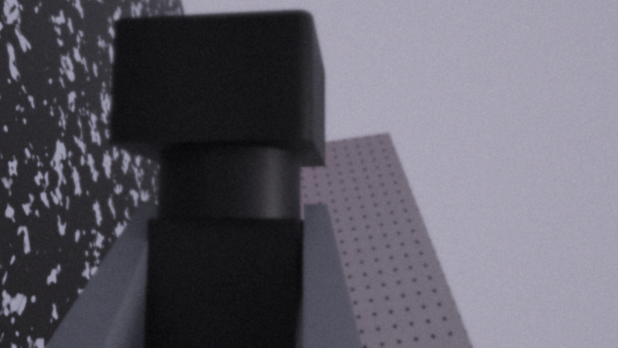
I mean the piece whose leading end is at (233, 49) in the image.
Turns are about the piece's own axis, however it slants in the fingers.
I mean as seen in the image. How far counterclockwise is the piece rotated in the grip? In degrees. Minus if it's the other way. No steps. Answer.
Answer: 6

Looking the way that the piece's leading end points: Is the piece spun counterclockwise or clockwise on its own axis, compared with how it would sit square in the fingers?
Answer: Counterclockwise

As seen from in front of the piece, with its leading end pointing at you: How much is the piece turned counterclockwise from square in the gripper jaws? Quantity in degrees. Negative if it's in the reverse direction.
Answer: -6
